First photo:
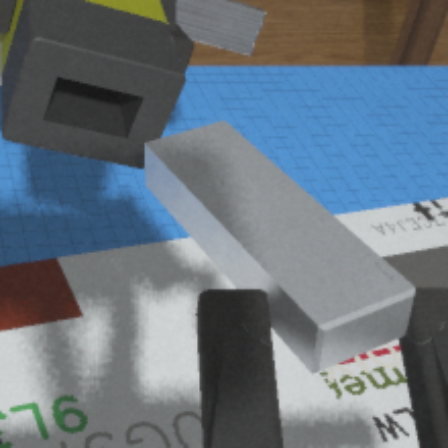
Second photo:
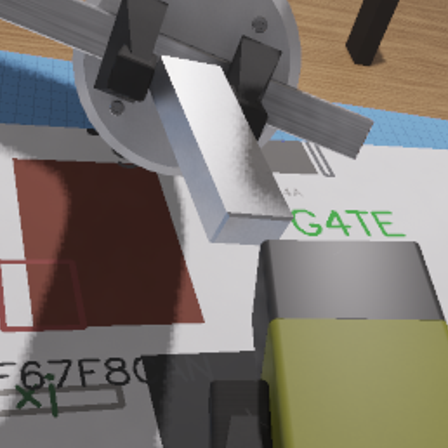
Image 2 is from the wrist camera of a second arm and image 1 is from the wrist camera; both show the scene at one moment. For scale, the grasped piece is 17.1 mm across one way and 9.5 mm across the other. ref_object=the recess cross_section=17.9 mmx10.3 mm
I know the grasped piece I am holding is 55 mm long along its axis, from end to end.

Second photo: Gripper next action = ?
Tilt the grasped piece's rear end 13 degrees right and 14 degrees away from the camera, pivoting on its tip. Twist it 20 degrees clockwise, as seen from its rear end. Move the grasped piece 15 mm right and 7 mm away from the camera. Then guide it straight in.
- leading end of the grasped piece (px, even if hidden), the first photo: (183, 150)
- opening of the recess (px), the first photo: (93, 108)
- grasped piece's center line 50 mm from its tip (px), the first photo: (343, 310)
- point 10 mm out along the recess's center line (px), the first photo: (98, 137)
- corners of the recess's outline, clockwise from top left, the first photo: (57, 76), (144, 97), (127, 138), (42, 120)
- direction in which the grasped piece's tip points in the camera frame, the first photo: [-0.44, -0.52, 0.73]
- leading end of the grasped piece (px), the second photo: (252, 232)
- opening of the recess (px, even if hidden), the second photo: (331, 284)
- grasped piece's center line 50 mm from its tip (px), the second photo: (189, 87)
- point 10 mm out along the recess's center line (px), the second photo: (325, 252)
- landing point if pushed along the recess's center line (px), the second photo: (256, 272)
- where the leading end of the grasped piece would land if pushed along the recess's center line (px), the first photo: (172, 113)

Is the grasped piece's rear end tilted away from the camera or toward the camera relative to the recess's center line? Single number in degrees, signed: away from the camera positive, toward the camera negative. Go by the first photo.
-1
